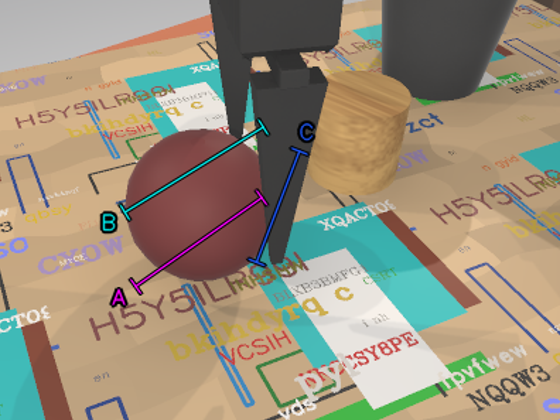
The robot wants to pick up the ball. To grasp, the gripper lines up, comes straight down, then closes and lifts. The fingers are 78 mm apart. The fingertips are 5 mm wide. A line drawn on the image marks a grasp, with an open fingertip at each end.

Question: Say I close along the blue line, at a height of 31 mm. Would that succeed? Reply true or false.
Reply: false
